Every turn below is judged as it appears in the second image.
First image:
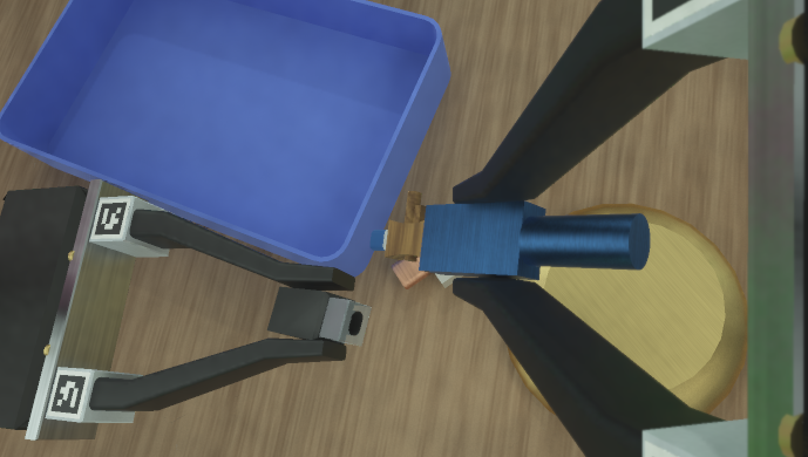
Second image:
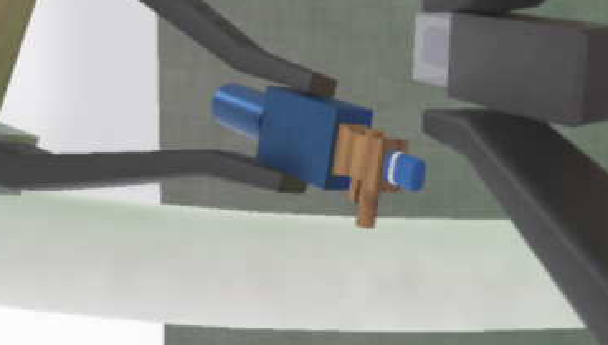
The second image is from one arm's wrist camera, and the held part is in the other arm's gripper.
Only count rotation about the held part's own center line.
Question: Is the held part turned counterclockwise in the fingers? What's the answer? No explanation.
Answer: yes
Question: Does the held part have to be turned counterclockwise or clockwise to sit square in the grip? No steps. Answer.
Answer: clockwise
